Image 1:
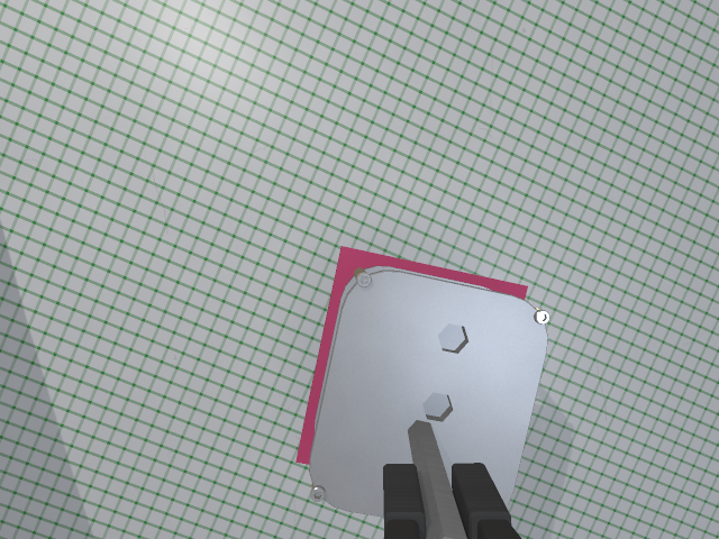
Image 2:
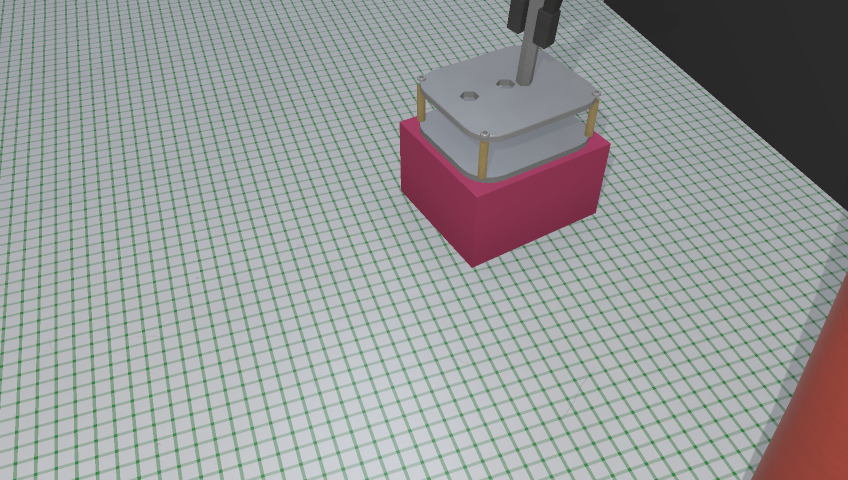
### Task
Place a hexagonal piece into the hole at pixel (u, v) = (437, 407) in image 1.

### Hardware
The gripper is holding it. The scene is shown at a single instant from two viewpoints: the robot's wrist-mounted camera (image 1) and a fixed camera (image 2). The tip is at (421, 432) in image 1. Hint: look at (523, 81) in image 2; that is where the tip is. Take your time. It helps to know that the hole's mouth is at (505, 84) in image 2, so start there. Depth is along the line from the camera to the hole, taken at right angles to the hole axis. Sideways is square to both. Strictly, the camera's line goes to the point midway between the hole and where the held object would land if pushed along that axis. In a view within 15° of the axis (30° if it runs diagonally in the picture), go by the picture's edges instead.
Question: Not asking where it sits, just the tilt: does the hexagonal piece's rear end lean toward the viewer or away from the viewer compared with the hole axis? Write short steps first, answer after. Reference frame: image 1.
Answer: Tip at (421, 432)
30 mm back along its center line: (433, 482)
If it were straight, that would be at (444, 486)
The difference has a component of 8.1 px toward the viewer
At about 3.4 px/mm, that's 8.1 / 3.4 = 2.4 mm
Its rear end leans asin(2.4 / 30) = 5° that way, so its tip points away from the viewer
Answer: Toward
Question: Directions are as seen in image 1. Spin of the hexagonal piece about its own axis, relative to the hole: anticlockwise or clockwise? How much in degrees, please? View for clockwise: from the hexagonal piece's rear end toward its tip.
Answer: 1 deg anticlockwise
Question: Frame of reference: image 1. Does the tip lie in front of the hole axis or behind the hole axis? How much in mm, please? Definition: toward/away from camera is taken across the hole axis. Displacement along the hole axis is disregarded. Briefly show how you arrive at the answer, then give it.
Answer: Image 1: tip at (421, 432), hole at (437, 407)
Image 2: tip at (523, 81), hole at (505, 84)
Let g be the gap along the axis, d the offset away from image 1's camera, and s the offset to the right in image 1
s ≈ -9.6 mm
In image 1 it looks 4.3 mm out along the axis: 0.46 g + 0.88 d + 0.06 s = 4.3
In image 2 it looks 2.2 mm out along the axis: 0.85 g + 0.51 d + 0.11 s = 2.2
Solving: g = 0.7 mm, d = 5.2 mm
Answer: 5.2 mm behind
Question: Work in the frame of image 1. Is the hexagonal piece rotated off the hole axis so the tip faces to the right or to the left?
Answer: Right
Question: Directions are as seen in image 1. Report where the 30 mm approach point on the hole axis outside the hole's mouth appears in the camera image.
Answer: (465, 452)
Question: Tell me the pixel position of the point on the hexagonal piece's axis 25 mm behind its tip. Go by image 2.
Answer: (530, 45)
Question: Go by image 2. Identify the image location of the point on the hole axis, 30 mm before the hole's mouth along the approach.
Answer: (510, 37)
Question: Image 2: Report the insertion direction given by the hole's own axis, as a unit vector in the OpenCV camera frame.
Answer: [0.00, 0.72, 0.69]
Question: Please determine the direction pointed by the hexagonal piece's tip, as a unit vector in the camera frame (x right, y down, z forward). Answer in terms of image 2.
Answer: [-0.05, 0.65, 0.76]
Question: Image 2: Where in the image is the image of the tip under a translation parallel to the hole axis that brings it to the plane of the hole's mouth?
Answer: (523, 82)
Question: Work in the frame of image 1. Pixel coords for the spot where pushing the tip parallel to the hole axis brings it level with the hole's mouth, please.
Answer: (420, 432)
